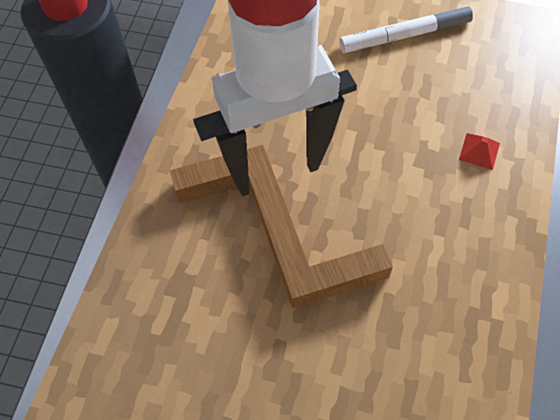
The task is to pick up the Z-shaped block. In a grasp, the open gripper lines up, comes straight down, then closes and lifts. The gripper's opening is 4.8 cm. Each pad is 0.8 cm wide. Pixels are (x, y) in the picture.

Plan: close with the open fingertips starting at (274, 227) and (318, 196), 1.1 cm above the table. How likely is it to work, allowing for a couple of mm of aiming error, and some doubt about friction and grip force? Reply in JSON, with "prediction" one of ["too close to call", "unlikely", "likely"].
{"prediction": "unlikely"}
